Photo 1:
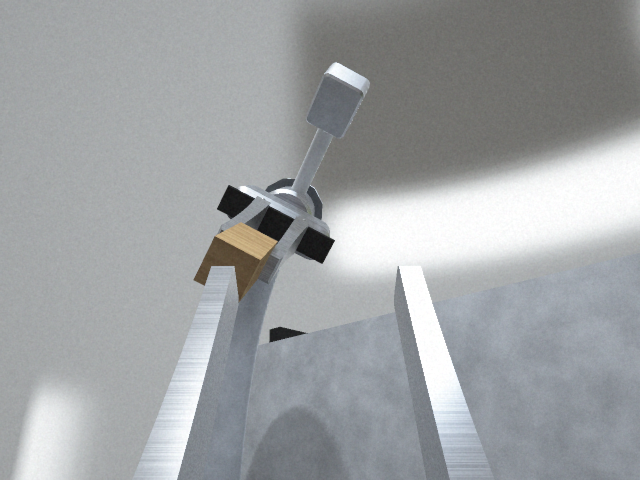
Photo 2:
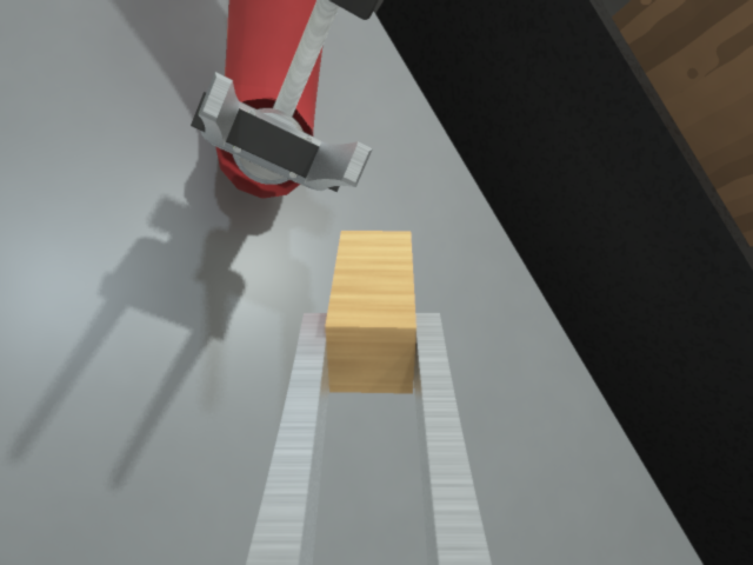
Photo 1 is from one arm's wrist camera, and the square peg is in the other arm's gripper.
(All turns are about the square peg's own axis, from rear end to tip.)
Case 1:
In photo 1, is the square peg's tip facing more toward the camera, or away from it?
toward
